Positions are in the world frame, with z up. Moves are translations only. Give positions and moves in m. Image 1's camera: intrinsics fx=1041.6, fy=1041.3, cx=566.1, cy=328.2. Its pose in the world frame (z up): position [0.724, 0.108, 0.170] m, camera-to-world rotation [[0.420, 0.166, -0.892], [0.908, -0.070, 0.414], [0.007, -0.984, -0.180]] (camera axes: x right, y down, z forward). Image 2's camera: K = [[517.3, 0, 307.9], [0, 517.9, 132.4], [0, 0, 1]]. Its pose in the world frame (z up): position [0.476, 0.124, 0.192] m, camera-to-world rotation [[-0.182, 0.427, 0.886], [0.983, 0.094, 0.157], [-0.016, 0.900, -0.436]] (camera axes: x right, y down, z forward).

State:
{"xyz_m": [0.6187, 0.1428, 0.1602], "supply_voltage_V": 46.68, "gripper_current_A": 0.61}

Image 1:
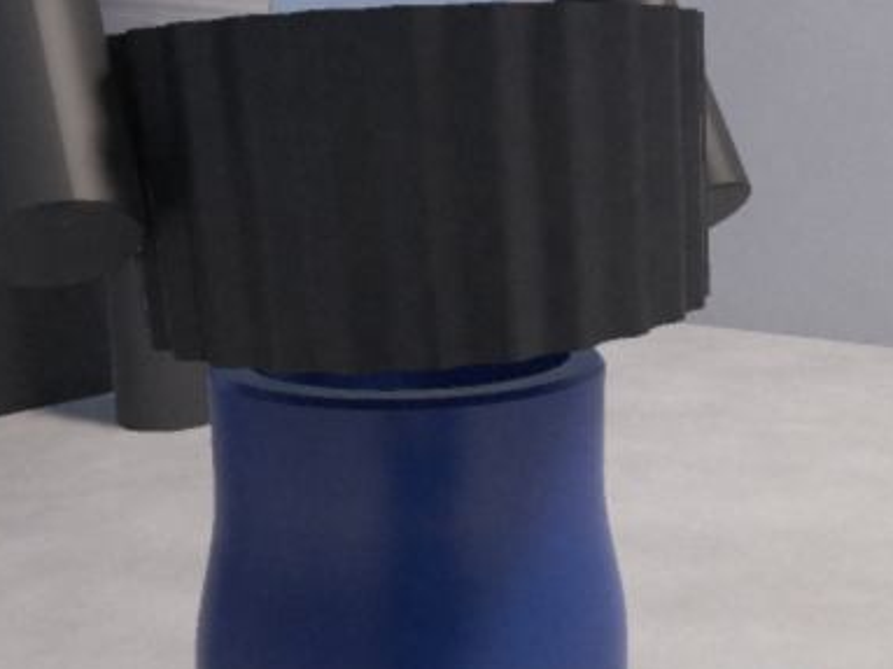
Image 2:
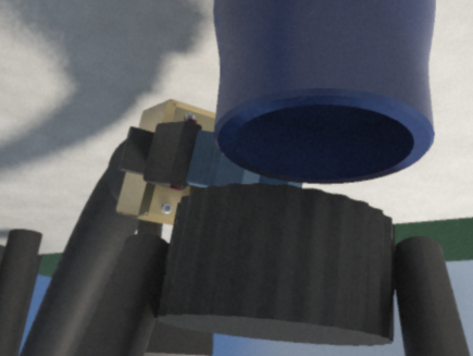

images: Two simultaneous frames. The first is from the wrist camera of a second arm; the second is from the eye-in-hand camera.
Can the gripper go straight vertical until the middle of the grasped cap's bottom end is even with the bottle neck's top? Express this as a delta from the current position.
[0.0000, 0.0000, -0.0112]
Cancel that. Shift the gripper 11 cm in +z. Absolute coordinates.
[0.6187, 0.1428, 0.2702]
